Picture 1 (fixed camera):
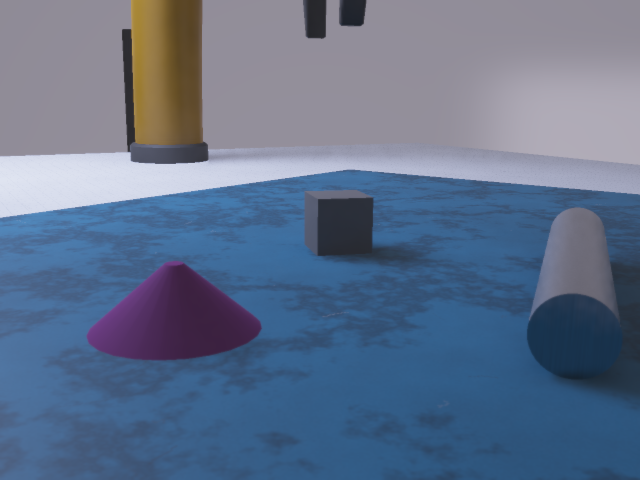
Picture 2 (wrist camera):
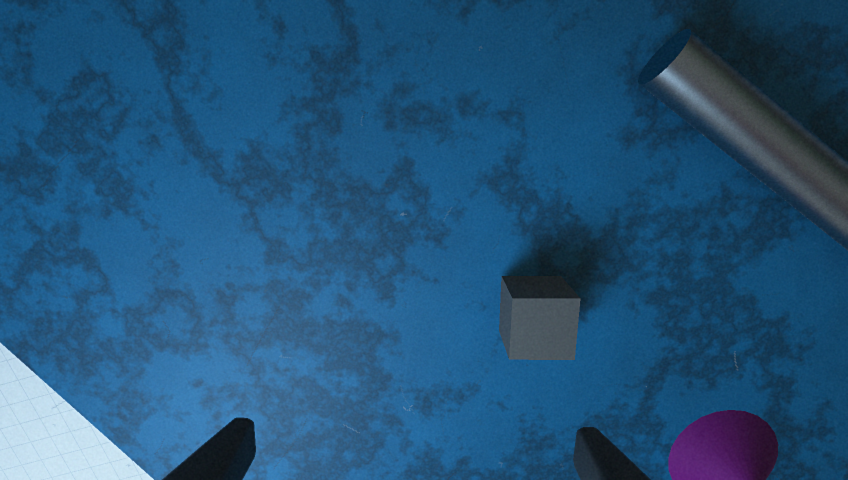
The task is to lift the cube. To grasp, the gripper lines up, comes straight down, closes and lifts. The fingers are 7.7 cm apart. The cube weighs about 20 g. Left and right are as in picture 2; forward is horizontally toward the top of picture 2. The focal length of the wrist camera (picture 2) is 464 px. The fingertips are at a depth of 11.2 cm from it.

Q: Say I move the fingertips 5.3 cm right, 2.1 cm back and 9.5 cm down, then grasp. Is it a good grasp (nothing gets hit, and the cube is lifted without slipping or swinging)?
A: Yes

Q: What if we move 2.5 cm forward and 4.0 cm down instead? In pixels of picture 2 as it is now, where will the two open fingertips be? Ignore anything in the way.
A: (293, 283) and (541, 290)

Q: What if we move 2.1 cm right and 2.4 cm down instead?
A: (358, 381) and (622, 389)
